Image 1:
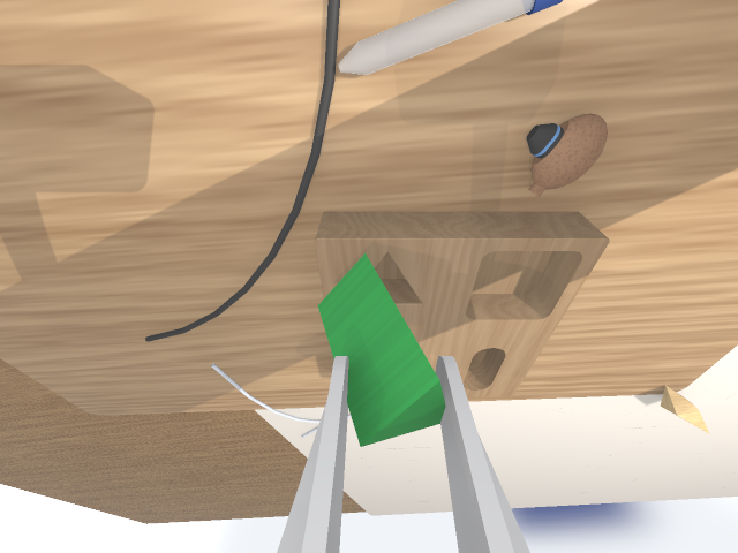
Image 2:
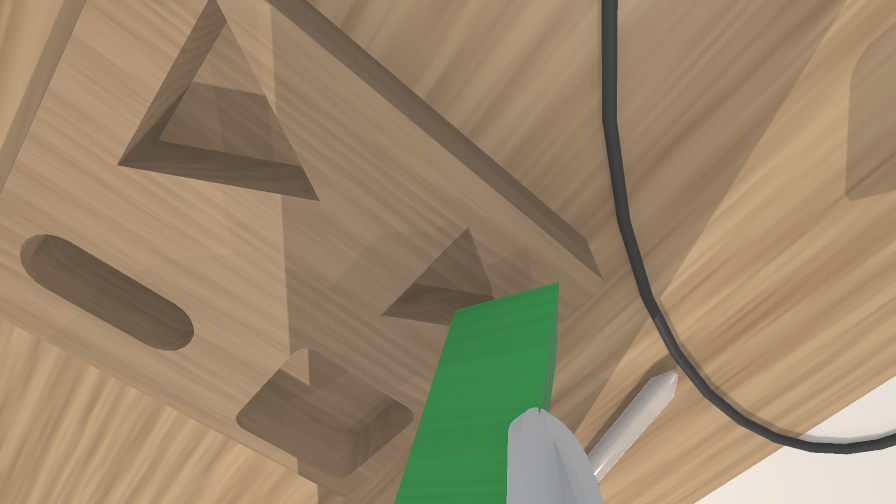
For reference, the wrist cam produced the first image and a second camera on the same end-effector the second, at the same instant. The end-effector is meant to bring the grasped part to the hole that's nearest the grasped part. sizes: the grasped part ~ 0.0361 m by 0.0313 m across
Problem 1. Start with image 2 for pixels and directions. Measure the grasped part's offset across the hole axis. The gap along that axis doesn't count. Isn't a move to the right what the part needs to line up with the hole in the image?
No

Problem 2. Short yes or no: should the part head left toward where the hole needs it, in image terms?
Yes

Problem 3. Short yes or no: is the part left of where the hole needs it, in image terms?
No

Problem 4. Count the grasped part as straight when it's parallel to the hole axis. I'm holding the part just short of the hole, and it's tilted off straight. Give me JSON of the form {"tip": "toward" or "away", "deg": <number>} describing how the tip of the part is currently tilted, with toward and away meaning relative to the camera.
{"tip": "toward", "deg": 15}

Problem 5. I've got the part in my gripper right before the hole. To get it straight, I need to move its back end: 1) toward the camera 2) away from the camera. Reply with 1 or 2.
1

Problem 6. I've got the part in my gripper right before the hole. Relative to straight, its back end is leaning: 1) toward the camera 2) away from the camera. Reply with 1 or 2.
2

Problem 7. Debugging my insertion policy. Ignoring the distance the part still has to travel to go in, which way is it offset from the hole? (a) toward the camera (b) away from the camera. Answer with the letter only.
a

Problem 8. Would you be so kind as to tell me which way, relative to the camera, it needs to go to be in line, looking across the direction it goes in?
Away from the camera

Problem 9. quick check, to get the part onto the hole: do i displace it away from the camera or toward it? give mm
away from the camera, 0.9 mm

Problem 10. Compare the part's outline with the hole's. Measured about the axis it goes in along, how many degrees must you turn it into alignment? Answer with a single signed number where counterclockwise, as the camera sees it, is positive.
+15 degrees

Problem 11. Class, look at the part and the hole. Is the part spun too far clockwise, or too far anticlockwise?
clockwise

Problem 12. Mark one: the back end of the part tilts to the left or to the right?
left
